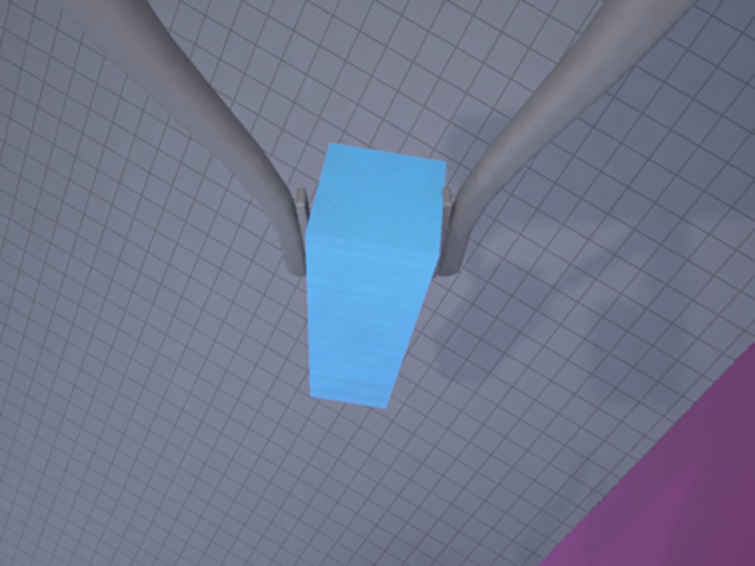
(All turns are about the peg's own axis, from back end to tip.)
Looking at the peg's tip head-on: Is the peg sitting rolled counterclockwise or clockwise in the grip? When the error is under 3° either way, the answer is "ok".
counterclockwise
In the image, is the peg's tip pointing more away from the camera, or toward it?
away
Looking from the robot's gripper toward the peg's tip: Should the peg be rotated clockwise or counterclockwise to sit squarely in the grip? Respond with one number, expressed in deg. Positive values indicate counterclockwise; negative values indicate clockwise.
7.7
